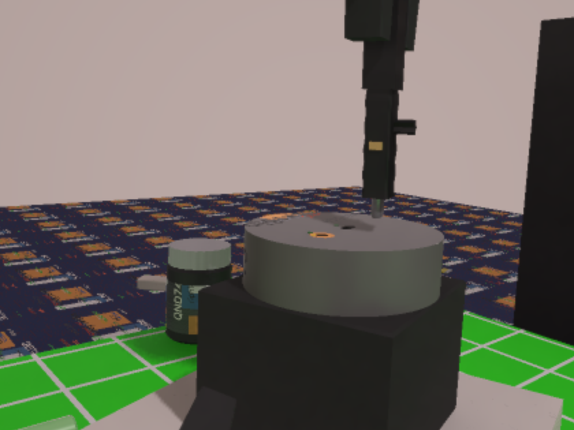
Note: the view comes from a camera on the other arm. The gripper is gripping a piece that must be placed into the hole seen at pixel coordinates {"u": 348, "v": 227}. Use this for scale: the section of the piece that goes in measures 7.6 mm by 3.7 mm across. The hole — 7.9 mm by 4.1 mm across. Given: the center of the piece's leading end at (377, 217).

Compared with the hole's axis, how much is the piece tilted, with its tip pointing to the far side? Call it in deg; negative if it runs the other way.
2.2
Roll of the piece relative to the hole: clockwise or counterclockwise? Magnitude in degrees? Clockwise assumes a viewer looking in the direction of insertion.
Can't tell exactly from this view: somewhere between 1.0 degrees counterclockwise and 33.0 degrees counterclockwise. A closer look or another angle would help.
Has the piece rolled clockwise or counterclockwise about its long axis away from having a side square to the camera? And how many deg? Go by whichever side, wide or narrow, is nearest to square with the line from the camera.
Unclear from this view: somewhere between 36.0 degrees clockwise and 4.0 degrees clockwise. A closer look or another angle would help.
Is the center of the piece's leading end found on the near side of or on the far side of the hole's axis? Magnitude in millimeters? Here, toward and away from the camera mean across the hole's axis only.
Hard to tell from this view: somewhere between 10.0 mm to the near side and 2.0 mm to the far side. I'd look again from closer, or from another side.
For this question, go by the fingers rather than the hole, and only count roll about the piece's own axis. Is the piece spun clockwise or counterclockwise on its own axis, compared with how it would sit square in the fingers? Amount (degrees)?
Can't tell exactly from this view: somewhere between 17.0 degrees clockwise and 15.0 degrees counterclockwise. I'd look again from closer, or from another side.
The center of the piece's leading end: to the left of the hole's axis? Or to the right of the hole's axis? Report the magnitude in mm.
right, 10.8 mm
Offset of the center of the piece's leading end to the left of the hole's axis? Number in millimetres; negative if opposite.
-10.8
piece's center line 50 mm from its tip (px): (383, 80)
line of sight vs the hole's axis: 79.4 degrees
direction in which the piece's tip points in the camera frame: [-0.03, 0.99, 0.16]
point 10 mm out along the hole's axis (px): (349, 201)
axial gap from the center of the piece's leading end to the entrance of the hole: 5.7 mm
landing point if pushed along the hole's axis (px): (376, 232)
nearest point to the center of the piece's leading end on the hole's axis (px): (348, 212)
